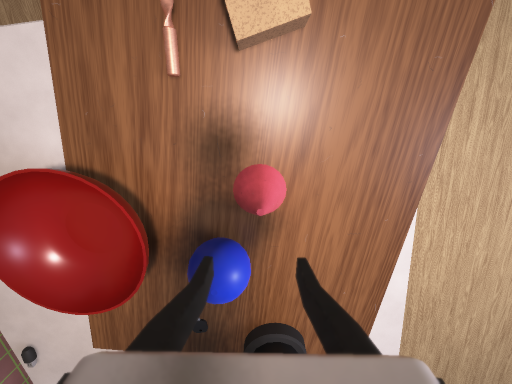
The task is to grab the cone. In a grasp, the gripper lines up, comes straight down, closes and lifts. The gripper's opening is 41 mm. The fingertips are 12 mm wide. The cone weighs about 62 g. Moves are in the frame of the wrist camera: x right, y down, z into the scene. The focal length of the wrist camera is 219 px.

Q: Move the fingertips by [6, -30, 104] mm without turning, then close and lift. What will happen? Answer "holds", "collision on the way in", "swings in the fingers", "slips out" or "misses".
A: holds
